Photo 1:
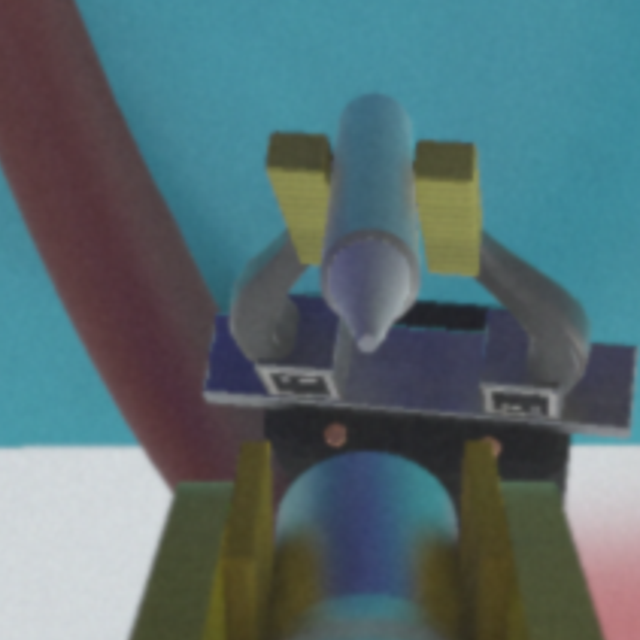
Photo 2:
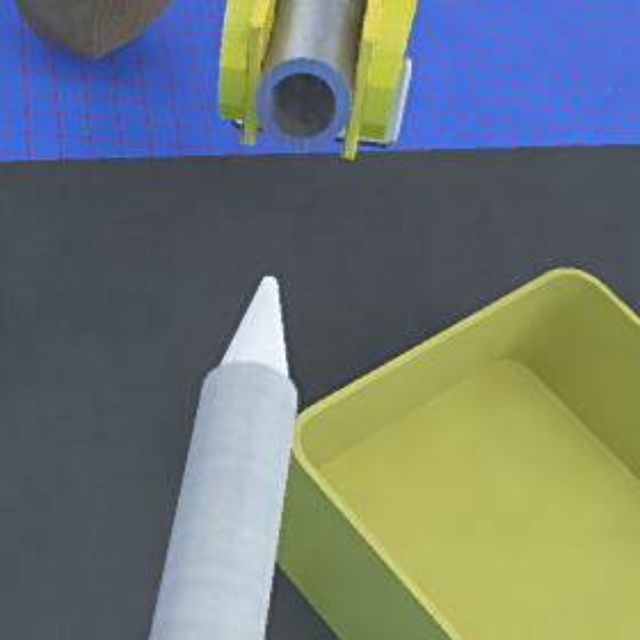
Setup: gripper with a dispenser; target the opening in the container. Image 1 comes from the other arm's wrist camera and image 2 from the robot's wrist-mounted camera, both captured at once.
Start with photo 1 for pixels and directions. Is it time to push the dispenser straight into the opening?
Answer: Yes. It's lined up and straight, so slide it straight in.
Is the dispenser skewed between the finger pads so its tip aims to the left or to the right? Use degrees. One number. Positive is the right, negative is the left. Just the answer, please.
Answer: 9
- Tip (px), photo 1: x=368, y=343
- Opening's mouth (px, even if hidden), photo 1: x=366, y=531
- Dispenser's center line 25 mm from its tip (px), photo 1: x=370, y=269
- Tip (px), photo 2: x=269, y=282
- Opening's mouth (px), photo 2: x=302, y=106
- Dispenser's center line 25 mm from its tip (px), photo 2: x=246, y=412
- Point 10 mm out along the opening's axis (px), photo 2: x=294, y=144
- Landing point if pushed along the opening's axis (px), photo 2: x=303, y=106
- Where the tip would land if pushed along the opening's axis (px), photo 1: x=368, y=531
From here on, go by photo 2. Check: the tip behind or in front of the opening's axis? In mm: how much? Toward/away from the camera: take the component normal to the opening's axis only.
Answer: 0.0 mm
